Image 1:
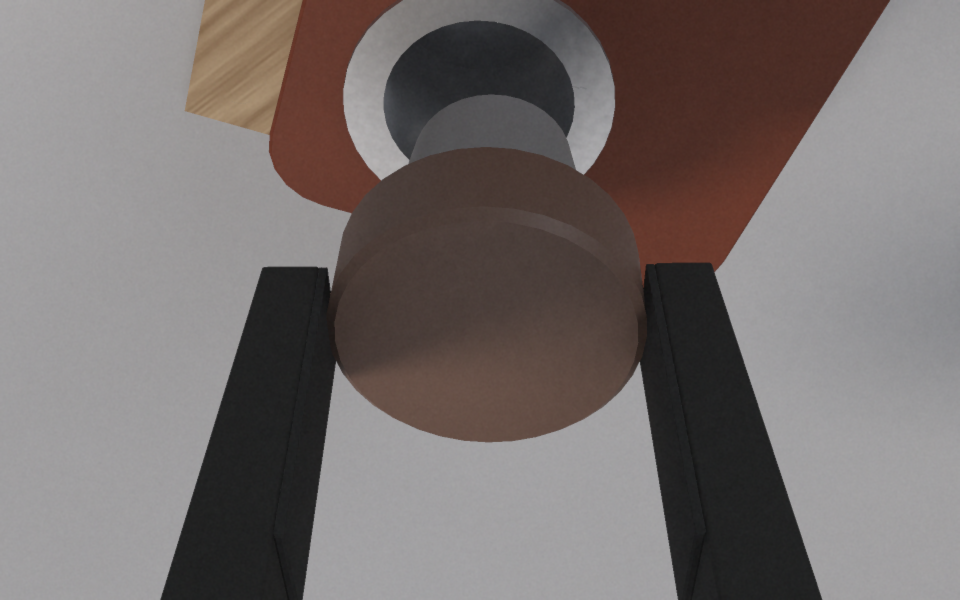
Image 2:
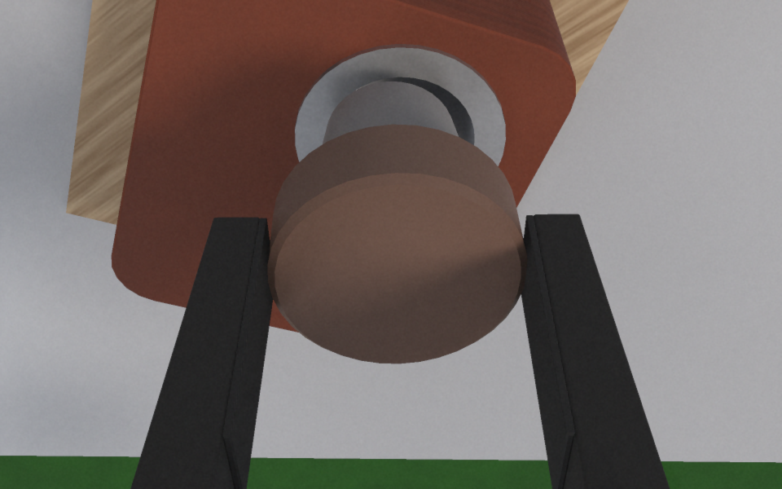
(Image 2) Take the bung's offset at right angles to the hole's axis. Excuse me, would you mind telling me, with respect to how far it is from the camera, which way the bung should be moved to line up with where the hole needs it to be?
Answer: Farther from the camera

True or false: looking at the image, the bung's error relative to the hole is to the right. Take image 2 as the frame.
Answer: False

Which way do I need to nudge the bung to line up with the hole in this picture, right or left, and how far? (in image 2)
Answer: Right, 1.7 mm
